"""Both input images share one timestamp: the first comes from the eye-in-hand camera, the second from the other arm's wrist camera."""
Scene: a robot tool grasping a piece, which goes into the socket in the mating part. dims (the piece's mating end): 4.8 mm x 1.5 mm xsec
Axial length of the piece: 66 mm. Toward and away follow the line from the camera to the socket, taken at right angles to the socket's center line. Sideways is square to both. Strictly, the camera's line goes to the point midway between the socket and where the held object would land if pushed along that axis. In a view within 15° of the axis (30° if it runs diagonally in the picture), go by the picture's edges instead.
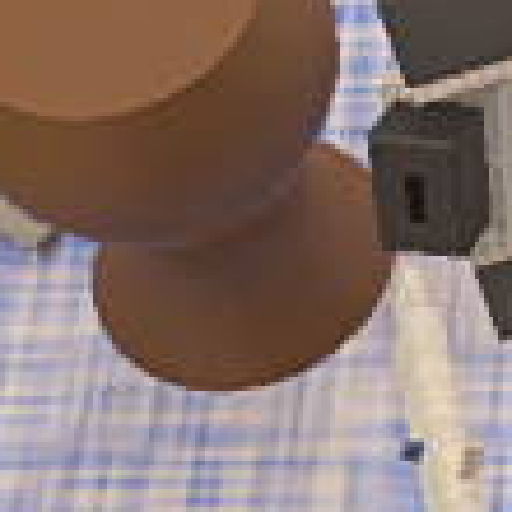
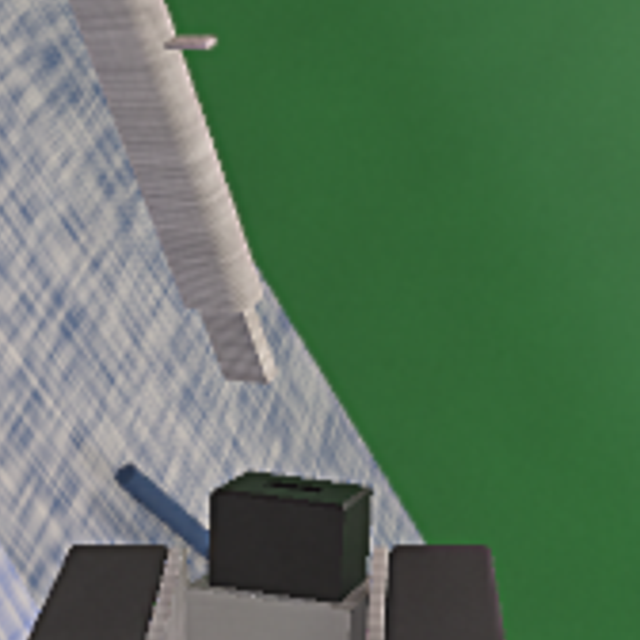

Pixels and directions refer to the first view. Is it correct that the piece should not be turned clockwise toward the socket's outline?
Yes
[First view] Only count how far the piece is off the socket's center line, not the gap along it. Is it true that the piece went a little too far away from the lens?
Yes
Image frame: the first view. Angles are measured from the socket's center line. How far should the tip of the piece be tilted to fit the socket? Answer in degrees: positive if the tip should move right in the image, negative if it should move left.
+28°
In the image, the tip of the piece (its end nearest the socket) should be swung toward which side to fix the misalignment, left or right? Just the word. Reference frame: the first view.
right
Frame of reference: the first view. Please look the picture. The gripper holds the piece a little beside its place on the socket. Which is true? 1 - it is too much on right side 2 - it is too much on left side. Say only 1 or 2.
1
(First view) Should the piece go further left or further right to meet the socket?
left
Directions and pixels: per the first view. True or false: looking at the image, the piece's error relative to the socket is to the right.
True
